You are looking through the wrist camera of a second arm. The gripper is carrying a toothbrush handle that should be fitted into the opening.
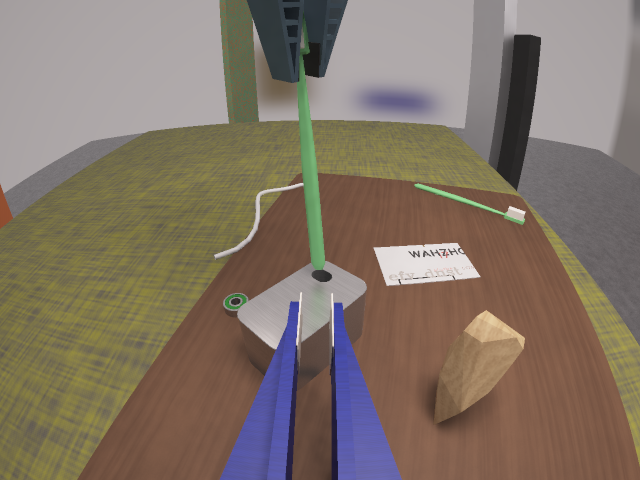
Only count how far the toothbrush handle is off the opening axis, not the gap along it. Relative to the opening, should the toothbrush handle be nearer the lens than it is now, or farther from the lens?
Farther
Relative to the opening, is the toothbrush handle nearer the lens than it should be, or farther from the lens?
Nearer
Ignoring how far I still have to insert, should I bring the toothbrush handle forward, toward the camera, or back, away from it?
I should bring it back.
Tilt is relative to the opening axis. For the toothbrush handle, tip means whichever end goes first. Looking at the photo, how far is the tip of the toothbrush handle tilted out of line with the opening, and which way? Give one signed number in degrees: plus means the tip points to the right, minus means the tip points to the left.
4°
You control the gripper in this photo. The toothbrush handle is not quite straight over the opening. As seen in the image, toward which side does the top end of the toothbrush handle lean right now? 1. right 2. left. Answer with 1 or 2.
2
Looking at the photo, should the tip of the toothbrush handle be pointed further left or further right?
It should be pointed further left.
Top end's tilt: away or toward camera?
away
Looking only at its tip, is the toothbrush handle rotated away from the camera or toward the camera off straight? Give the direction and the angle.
Toward the camera, 12°
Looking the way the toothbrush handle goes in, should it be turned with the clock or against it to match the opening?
With it
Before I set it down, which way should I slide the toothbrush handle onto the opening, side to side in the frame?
Right
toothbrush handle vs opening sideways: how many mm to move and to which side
1.7 mm, right
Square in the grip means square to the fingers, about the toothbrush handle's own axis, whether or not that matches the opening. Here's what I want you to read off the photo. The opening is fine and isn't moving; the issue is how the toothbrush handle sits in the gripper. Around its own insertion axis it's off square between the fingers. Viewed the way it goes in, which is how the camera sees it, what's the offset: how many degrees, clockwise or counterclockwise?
24 degrees counterclockwise
